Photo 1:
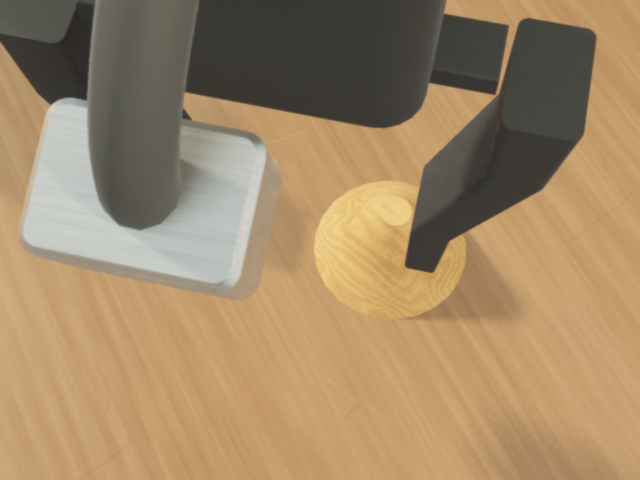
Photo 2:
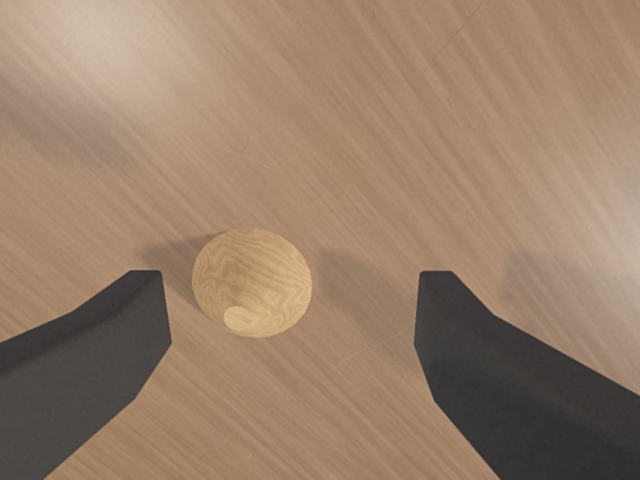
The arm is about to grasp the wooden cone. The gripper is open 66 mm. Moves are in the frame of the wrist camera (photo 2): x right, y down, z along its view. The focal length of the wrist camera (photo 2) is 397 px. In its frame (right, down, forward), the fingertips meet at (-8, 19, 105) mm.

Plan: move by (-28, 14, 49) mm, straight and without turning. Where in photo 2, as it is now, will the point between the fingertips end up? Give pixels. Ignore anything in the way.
(228, 324)

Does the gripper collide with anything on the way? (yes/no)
no

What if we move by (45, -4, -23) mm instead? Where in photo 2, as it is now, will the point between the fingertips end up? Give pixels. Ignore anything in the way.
(501, 311)

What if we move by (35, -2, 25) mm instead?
(404, 290)
